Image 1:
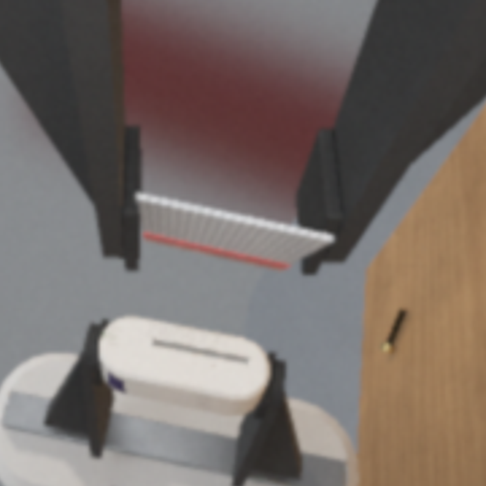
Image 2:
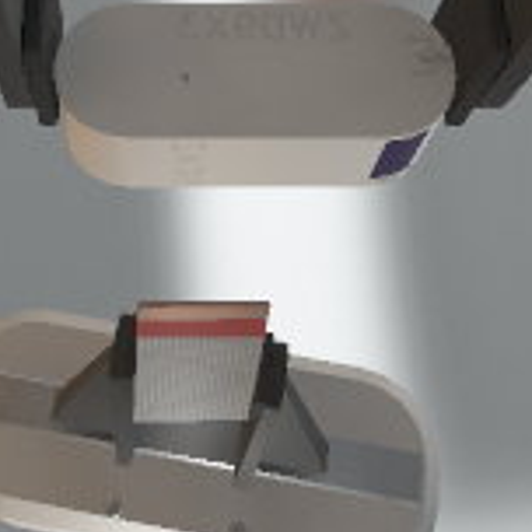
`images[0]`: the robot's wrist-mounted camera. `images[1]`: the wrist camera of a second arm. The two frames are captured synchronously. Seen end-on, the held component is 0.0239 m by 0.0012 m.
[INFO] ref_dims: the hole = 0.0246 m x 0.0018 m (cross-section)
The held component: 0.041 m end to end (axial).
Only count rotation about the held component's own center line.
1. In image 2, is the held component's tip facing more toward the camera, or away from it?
Toward
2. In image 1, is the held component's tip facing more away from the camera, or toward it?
Away
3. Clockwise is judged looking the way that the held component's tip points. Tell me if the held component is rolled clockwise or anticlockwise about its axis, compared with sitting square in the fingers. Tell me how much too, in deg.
12 degrees clockwise
